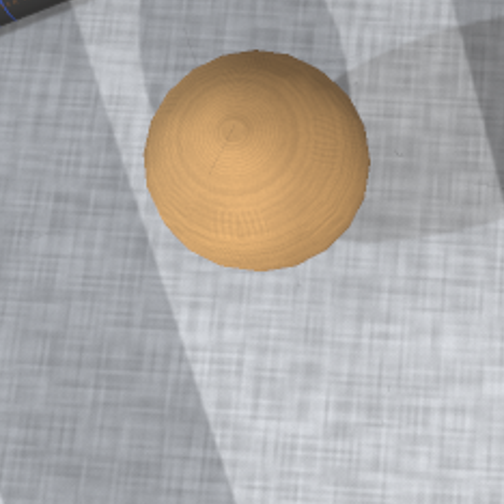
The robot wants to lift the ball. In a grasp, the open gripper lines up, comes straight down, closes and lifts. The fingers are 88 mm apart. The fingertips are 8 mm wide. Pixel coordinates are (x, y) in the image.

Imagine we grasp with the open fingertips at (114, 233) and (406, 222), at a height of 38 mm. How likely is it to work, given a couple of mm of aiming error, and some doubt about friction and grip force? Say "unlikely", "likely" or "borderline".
borderline
